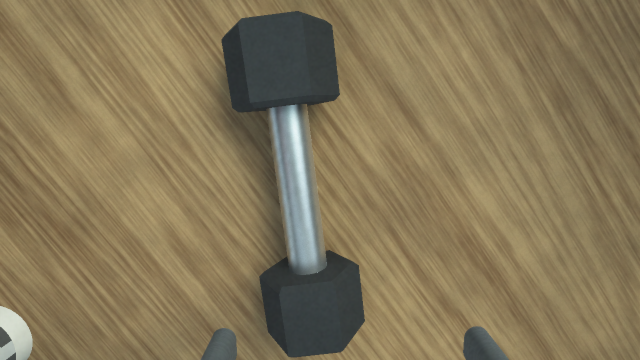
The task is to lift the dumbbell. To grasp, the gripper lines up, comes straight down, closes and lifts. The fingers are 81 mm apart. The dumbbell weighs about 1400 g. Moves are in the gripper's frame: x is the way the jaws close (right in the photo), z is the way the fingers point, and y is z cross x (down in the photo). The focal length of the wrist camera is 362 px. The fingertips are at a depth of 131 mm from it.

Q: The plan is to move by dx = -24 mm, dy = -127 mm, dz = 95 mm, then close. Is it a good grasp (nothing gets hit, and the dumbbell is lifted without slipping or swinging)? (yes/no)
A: no

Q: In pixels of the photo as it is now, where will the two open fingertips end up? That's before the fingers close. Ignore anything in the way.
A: (223, 34) and (366, 32)

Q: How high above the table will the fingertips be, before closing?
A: 30 mm
